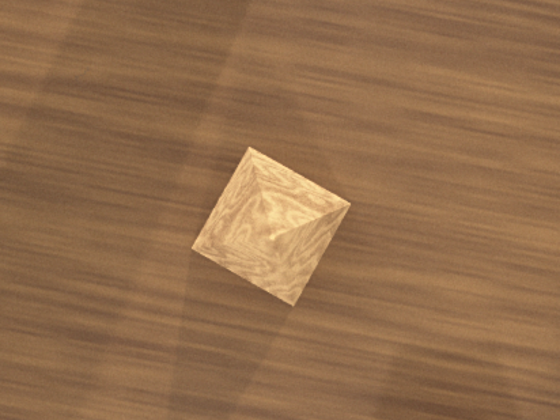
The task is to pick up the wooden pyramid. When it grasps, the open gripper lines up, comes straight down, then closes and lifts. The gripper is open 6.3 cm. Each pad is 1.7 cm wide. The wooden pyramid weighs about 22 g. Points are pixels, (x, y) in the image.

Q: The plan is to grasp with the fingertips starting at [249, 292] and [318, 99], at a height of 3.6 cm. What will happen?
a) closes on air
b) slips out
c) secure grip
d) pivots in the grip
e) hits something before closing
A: c
